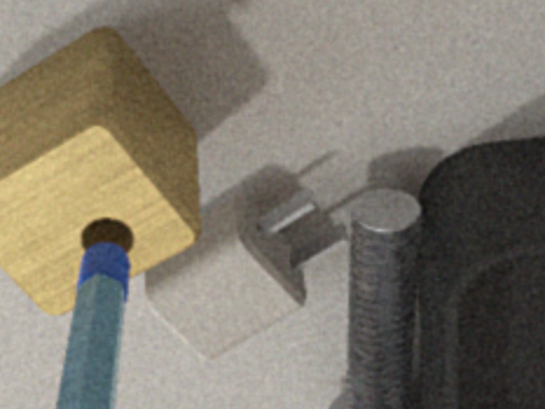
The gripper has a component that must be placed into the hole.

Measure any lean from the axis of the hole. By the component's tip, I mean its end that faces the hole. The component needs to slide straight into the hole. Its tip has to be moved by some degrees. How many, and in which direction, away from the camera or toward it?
14 degrees, toward the camera.
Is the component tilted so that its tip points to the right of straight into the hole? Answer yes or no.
yes
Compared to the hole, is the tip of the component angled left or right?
Right.
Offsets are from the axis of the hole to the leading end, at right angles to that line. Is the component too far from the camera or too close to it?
Too close to the camera, by 10.2 mm.
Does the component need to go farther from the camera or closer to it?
Farther from the camera, by 10.2 mm.
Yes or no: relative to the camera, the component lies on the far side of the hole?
No
